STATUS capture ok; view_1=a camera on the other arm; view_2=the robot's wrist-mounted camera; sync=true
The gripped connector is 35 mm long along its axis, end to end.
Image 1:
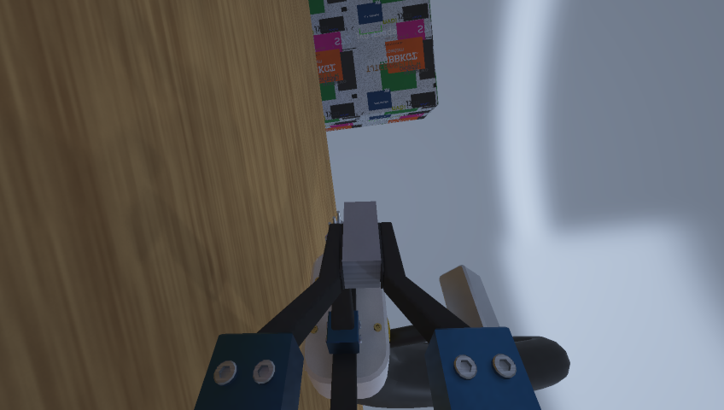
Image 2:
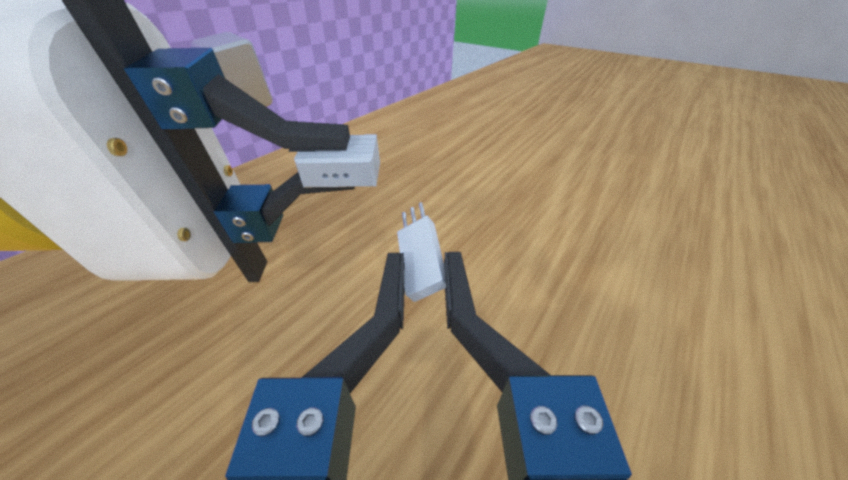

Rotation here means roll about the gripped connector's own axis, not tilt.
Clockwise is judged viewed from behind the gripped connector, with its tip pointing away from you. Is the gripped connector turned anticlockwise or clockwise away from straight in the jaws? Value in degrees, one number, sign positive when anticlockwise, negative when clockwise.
29
